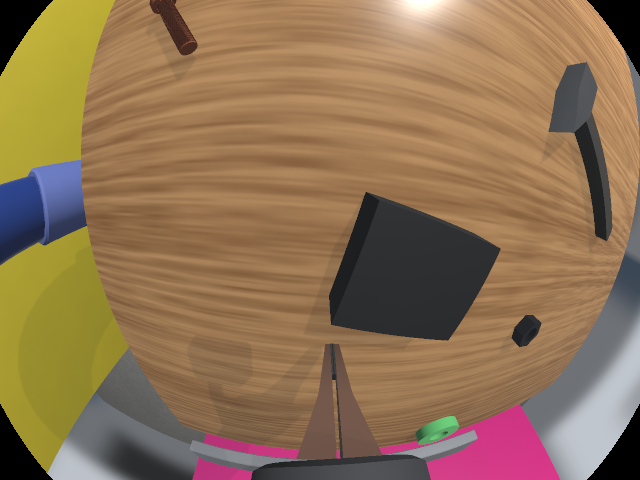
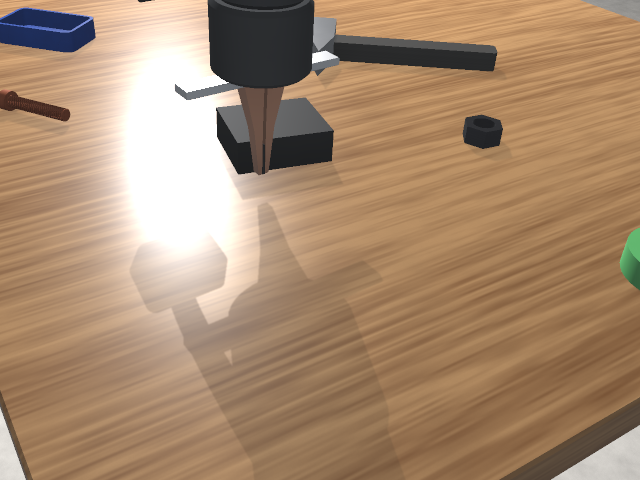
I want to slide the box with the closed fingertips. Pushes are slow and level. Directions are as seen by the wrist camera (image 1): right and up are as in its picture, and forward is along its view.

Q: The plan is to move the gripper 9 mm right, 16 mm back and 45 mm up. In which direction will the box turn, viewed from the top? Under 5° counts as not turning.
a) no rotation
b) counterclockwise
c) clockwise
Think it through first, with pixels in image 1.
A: The push goes from (331, 346) to (350, 287).
In image 1, it goes mostly up.
The center of mass is at (415, 275).
The push's line passes left of the center of mass.
Pushing up, left of the center of mass, turns it clockwise.
Answer: c

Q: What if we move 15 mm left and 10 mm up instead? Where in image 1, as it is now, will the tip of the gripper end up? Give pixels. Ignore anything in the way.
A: (309, 334)

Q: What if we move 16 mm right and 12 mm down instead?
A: (354, 360)
